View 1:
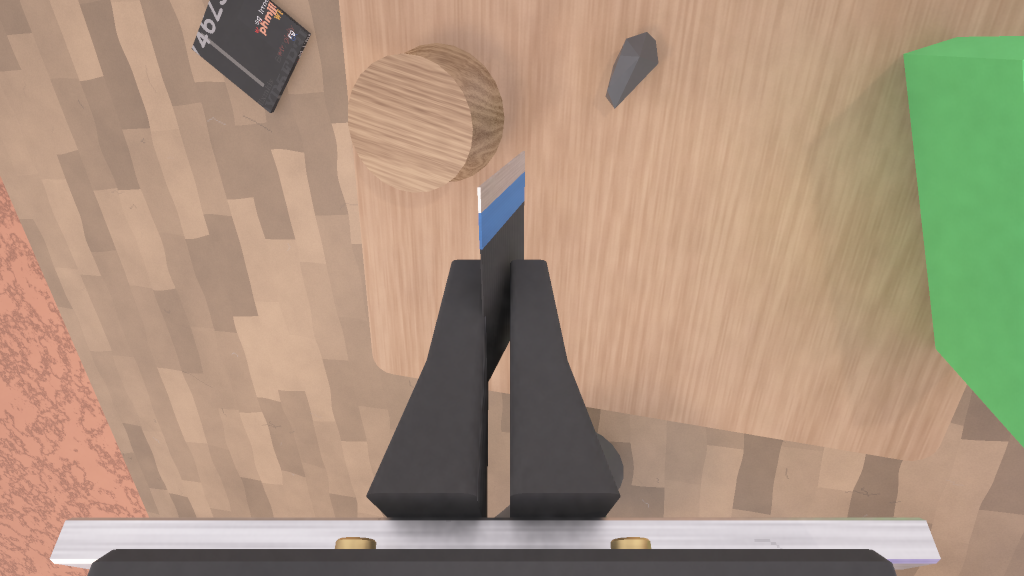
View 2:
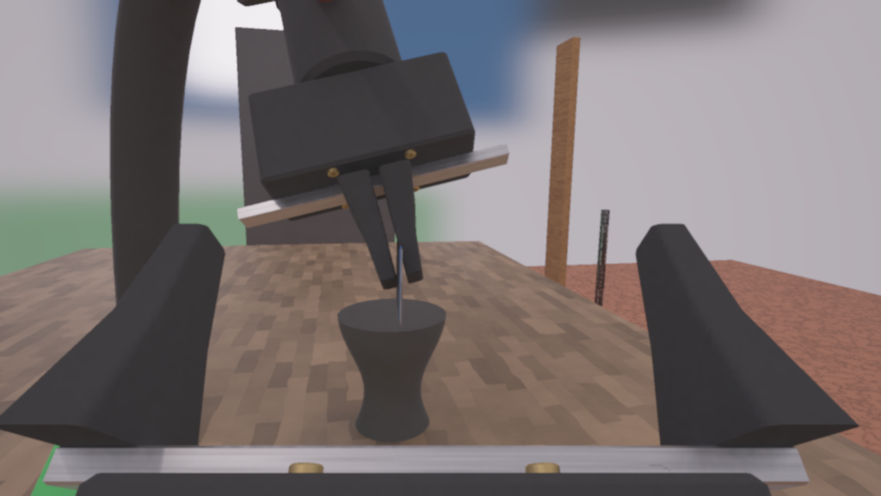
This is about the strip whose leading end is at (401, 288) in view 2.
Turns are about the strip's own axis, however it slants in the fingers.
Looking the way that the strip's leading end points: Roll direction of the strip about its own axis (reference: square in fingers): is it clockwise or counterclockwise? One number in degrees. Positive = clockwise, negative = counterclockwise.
-14.8
